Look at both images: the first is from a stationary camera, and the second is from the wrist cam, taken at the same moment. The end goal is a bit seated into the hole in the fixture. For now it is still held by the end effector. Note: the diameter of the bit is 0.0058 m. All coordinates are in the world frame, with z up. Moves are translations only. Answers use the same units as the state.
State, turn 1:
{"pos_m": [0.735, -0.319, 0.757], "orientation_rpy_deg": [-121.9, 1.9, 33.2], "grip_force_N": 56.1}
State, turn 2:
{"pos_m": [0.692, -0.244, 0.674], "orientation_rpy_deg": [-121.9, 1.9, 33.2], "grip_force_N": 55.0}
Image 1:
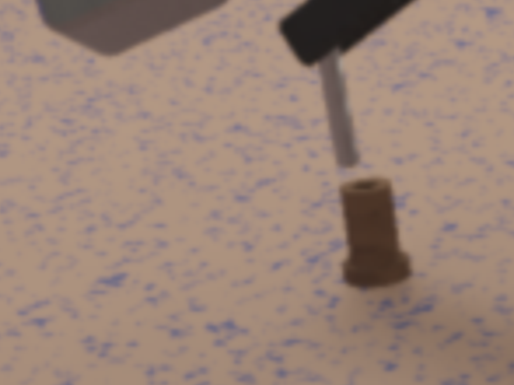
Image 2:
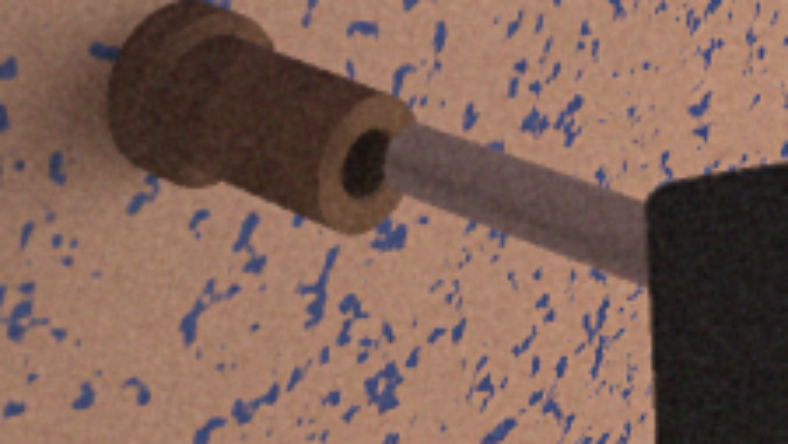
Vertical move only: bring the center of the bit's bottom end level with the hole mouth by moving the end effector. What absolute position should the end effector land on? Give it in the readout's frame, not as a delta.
[0.692, -0.244, 0.668]

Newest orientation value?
[-121.9, 1.9, 33.2]

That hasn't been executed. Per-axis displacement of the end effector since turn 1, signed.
[-0.043, 0.075, -0.083]

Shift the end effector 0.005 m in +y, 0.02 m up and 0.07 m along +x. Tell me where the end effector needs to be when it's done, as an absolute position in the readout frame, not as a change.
[0.762, -0.239, 0.694]
